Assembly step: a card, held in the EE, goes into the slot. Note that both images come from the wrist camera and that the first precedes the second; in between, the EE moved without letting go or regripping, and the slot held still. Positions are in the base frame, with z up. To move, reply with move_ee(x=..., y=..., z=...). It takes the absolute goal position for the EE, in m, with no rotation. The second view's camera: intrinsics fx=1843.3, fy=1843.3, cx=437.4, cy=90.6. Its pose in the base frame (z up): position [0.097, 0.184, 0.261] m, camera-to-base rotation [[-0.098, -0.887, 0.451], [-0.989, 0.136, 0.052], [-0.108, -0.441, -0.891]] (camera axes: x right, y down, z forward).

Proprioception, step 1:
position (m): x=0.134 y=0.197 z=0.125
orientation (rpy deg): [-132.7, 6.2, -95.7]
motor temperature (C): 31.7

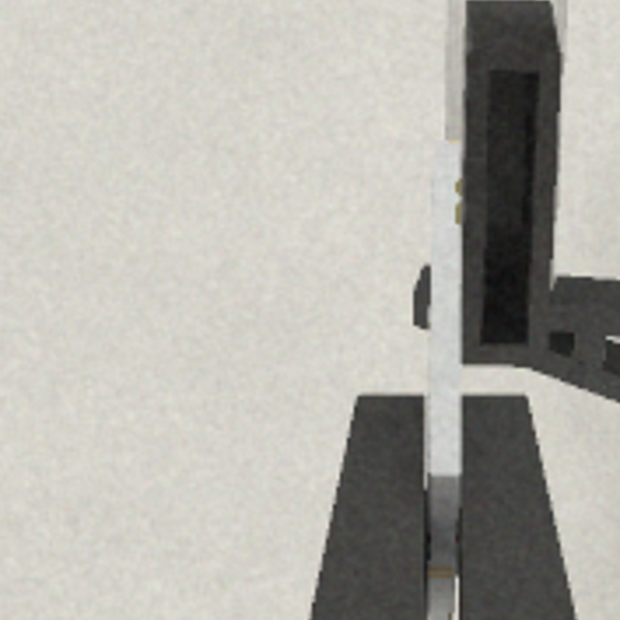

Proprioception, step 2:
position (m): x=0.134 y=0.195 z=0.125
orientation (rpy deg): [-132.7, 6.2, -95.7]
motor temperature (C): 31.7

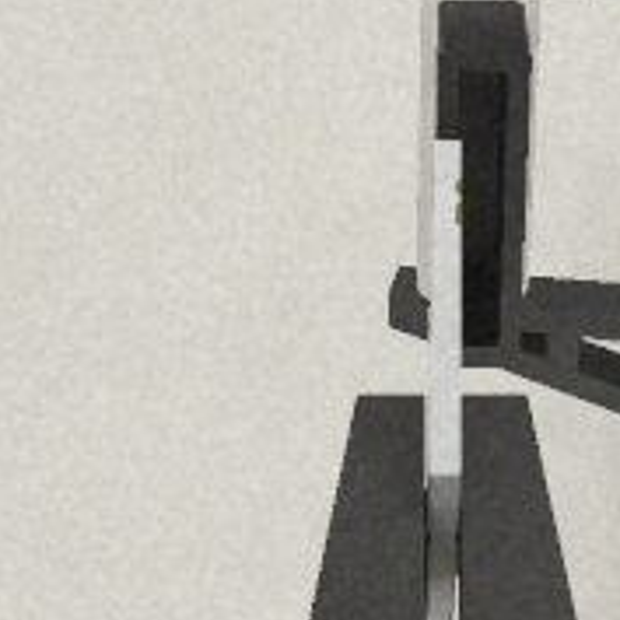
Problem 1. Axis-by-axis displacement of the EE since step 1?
x=0.000 y=-0.002 z=0.000
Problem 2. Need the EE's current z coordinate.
0.125
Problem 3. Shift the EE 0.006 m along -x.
move_ee(x=0.128, y=0.195, z=0.125)
